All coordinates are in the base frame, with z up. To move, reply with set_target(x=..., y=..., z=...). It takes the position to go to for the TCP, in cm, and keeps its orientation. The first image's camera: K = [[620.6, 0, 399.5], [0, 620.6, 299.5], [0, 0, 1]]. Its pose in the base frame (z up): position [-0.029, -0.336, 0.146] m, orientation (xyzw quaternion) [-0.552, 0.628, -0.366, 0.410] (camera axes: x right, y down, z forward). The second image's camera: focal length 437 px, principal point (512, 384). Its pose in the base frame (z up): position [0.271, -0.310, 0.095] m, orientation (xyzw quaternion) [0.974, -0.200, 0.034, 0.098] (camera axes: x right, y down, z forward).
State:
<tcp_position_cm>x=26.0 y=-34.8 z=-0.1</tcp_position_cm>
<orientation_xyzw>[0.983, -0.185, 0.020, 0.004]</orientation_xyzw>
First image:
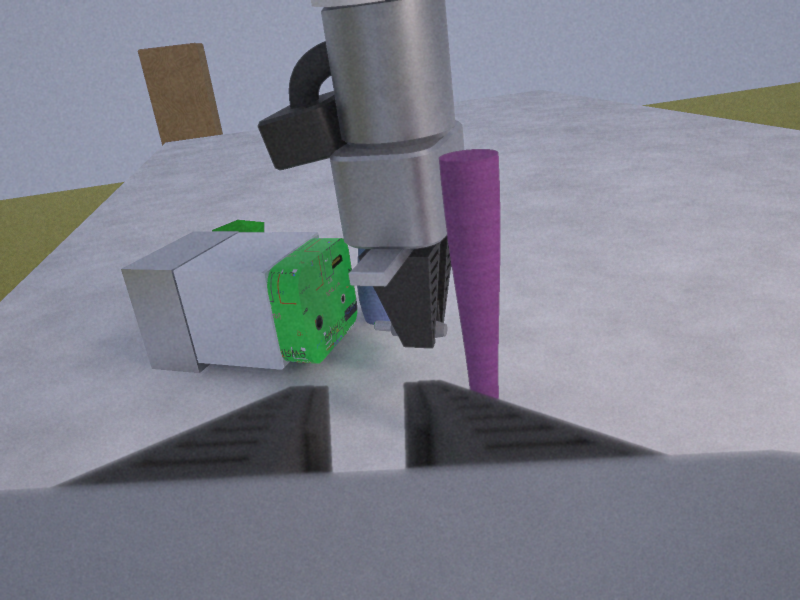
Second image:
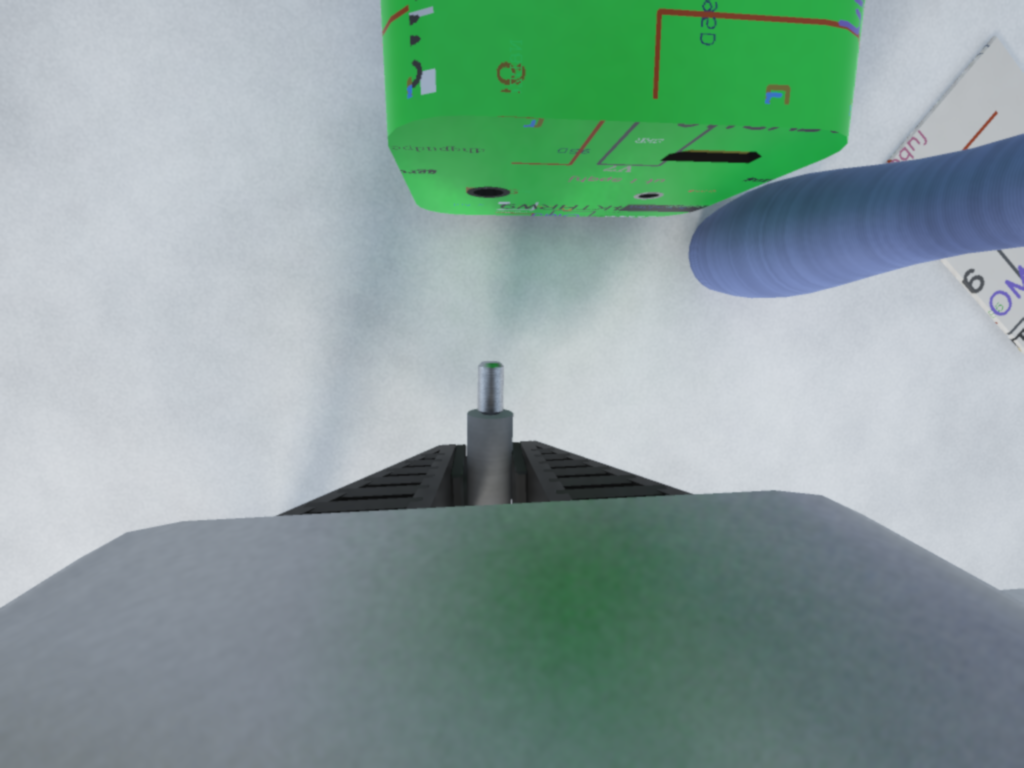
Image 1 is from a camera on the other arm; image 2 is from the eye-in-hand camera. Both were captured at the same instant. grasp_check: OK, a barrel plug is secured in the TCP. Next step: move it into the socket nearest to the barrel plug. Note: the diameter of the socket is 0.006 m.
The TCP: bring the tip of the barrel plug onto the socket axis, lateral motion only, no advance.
set_target(x=26.0, y=-34.8, z=-0.1)
